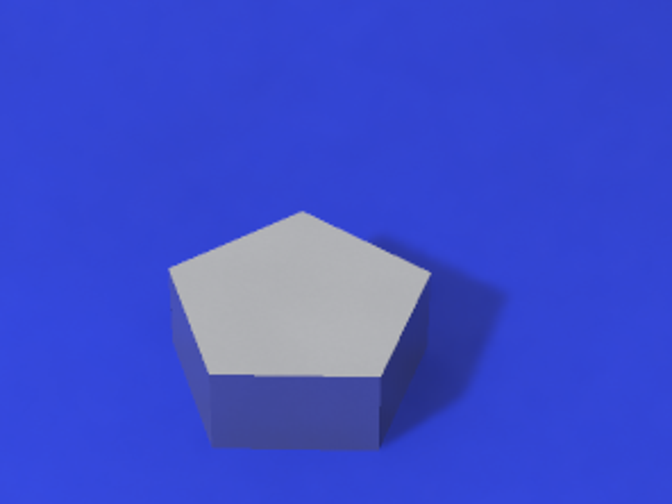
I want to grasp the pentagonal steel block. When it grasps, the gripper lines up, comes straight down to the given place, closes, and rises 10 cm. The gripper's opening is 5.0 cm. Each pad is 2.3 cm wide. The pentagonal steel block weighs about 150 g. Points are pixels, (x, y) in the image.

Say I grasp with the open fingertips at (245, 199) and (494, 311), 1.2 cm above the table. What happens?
It's held firmly, and lifts cleanly.
